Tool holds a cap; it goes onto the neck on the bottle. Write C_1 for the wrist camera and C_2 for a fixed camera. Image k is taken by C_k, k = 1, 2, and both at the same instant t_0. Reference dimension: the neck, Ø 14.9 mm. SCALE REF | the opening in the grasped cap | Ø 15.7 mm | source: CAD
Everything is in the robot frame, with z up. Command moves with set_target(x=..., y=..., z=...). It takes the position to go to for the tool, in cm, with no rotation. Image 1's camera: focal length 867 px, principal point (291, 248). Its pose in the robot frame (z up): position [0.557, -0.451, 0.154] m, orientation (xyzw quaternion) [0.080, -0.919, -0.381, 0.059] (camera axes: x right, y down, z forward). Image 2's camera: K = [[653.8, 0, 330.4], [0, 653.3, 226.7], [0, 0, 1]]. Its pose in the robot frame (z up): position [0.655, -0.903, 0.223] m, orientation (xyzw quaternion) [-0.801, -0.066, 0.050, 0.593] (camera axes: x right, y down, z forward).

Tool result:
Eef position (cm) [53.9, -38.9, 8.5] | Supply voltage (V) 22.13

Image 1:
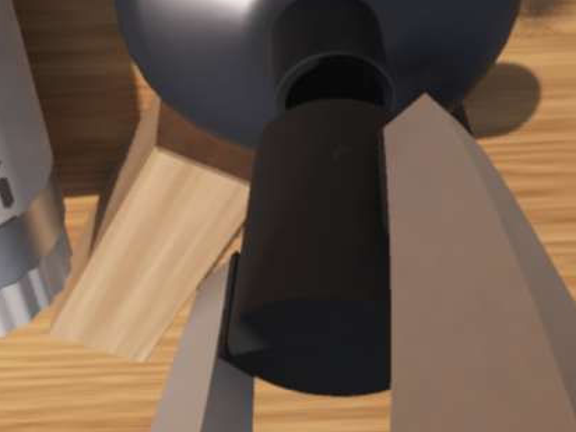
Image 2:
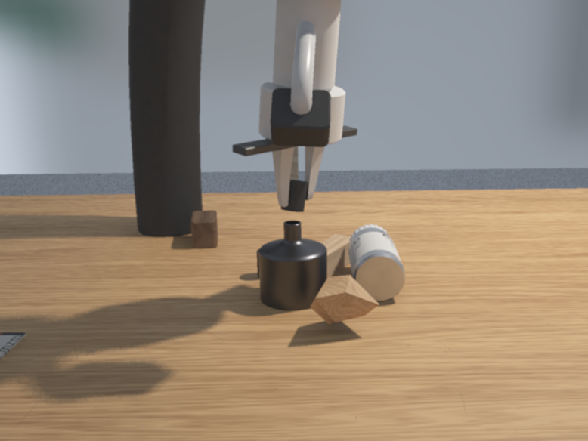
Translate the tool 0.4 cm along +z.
set_target(x=53.9, y=-38.9, z=8.9)
